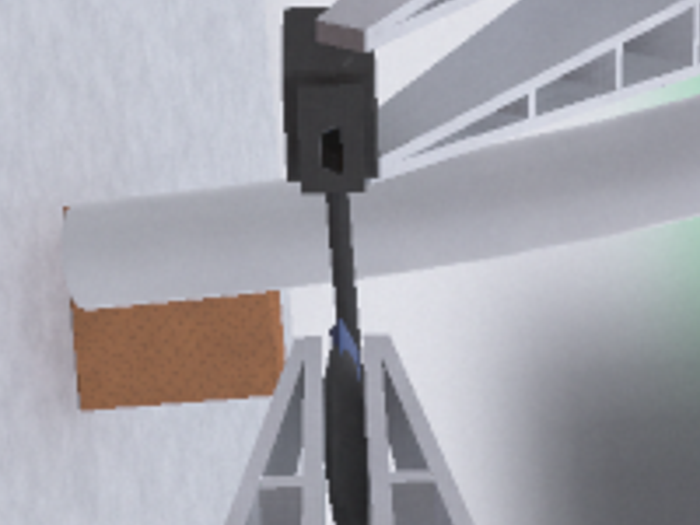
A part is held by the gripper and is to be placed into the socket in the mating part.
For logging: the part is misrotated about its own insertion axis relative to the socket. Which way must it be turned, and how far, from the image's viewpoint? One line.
clockwise 23 degrees
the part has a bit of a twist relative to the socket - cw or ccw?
ccw
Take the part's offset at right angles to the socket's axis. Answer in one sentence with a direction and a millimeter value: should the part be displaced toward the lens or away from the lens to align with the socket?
It should be displaced 16.3 mm toward the lens.
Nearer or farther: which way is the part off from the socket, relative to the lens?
Farther
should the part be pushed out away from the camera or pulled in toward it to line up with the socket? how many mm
pulled in toward the camera, 16.3 mm
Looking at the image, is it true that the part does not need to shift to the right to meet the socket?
Yes
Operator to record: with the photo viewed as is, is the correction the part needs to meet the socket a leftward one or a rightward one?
Leftward
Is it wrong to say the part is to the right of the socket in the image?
No
